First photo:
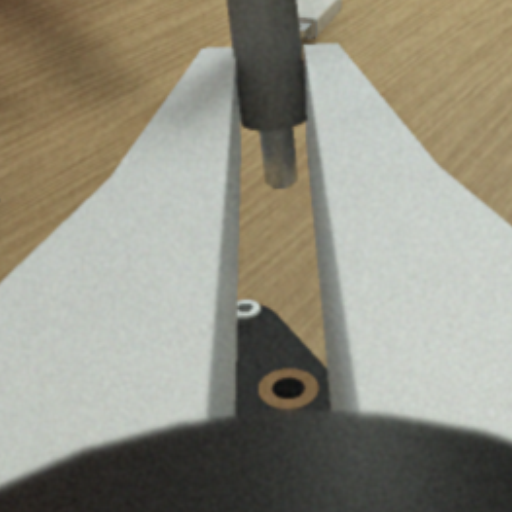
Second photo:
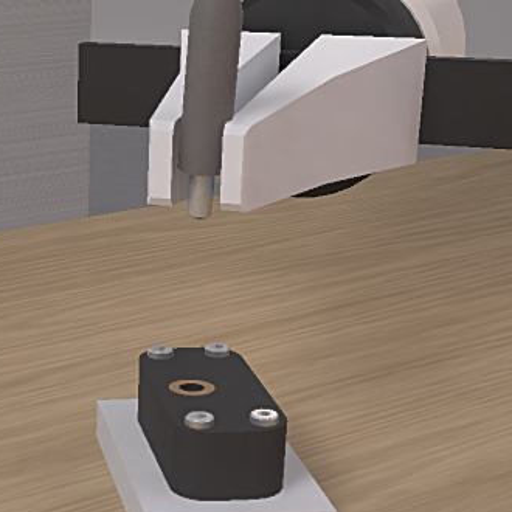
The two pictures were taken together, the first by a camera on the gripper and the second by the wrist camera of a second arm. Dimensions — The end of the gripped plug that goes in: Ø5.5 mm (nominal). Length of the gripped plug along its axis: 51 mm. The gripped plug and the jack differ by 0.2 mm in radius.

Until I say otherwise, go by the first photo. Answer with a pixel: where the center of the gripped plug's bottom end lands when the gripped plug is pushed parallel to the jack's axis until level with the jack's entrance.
(288, 388)
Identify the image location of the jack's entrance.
(288, 388)
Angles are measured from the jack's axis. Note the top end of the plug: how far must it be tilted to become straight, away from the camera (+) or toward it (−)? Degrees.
-6°
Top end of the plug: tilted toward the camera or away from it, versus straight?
Away
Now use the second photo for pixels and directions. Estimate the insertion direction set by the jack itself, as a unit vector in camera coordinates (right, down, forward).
[0.01, 0.93, 0.37]
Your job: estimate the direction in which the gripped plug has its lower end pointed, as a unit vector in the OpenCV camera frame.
[-0.02, 0.87, 0.49]
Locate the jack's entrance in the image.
(191, 387)
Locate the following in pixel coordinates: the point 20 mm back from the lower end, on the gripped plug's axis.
(206, 127)
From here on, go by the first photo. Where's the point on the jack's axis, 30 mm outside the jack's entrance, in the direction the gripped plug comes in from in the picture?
(283, 237)
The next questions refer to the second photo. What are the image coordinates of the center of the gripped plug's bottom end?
(198, 216)
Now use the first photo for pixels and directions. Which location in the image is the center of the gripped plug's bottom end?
(282, 184)
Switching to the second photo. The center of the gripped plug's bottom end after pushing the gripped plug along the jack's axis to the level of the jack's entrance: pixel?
(191, 387)
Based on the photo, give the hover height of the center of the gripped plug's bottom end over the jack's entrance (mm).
39.7
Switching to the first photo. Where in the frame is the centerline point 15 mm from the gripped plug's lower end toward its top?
(272, 95)
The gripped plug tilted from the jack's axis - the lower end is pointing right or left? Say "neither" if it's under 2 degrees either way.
right
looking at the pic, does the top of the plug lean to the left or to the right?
left
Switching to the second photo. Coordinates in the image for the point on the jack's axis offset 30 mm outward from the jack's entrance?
(197, 259)
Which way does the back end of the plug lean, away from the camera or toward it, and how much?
Toward the camera, 7 degrees.
